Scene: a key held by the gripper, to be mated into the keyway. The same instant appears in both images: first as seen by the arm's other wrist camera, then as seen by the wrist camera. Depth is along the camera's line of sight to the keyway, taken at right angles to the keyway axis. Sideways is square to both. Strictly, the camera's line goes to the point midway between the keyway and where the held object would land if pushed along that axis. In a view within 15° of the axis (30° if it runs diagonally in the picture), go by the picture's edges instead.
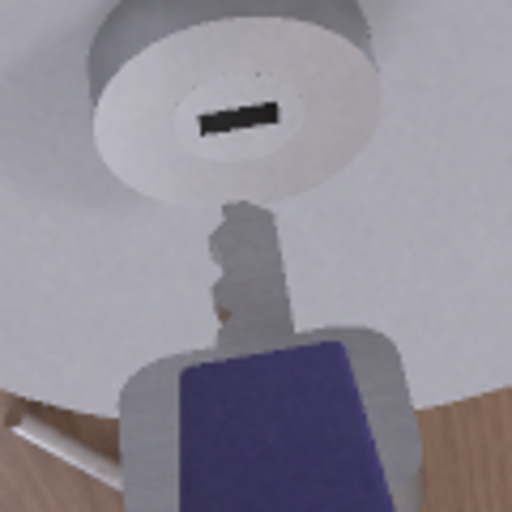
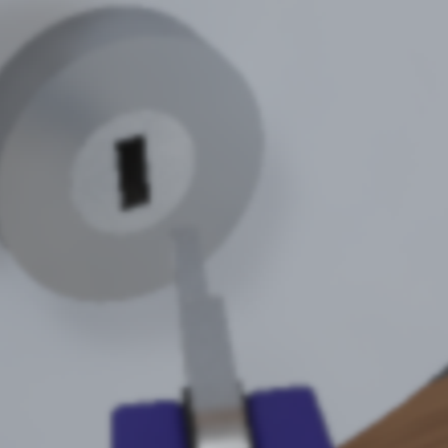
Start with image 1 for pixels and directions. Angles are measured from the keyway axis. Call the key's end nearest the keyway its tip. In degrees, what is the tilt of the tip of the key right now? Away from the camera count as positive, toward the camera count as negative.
+21°
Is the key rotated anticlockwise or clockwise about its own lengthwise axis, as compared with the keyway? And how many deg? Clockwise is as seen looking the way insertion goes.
0°
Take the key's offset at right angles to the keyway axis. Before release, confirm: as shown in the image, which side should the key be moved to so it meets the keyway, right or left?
Right
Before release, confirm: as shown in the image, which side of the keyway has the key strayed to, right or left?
Left
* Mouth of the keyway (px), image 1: (239, 118)
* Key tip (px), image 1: (235, 213)
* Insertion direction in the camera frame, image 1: [-0.13, -0.77, 0.62]
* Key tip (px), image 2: (184, 243)
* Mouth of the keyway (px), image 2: (132, 172)
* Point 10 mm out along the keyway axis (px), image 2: (176, 218)
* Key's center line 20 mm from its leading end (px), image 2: (202, 364)
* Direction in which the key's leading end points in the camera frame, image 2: [-0.09, -0.51, 0.86]
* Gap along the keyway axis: 11.8 mm
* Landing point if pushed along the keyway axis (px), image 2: (133, 189)
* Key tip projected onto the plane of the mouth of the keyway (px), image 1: (220, 120)
